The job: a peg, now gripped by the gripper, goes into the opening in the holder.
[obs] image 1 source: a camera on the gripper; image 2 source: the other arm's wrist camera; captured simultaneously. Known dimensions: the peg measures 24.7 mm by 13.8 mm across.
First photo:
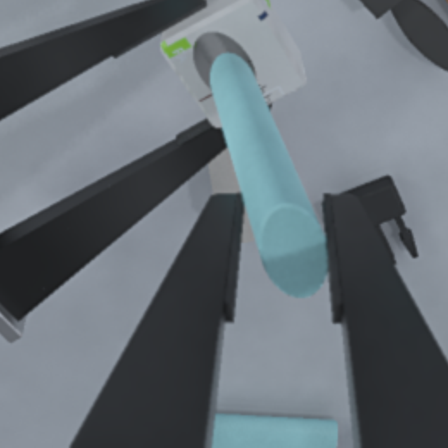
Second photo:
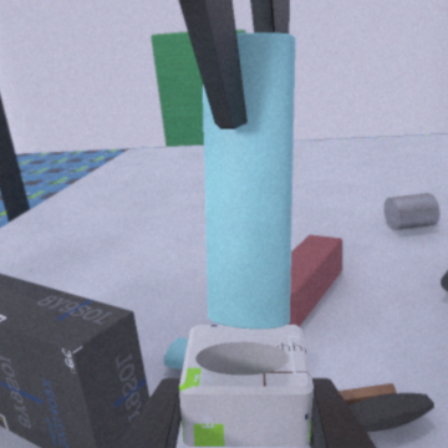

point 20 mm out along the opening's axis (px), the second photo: (242,299)
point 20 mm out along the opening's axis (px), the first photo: (226,100)
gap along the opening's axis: 11.8 mm
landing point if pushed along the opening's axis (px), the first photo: (233,69)
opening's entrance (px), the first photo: (225,67)
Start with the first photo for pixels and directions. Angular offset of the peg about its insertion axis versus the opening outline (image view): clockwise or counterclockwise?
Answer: clockwise
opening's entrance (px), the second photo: (242,357)
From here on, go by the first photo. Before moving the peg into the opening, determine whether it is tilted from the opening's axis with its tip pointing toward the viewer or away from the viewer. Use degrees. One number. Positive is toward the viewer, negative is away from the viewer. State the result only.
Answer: -4
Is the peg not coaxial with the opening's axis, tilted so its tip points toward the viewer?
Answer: no
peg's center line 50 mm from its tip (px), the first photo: (267,177)
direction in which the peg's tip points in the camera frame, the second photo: [0.00, 0.97, 0.25]
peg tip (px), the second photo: (248,320)
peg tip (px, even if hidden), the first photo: (234,87)
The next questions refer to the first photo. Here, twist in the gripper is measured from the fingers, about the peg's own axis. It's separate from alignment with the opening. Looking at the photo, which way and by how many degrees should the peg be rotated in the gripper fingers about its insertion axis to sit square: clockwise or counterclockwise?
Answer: clockwise, 16°
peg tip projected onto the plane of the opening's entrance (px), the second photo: (248,353)
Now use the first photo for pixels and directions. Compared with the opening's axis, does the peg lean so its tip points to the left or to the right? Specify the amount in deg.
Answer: left, 8 degrees
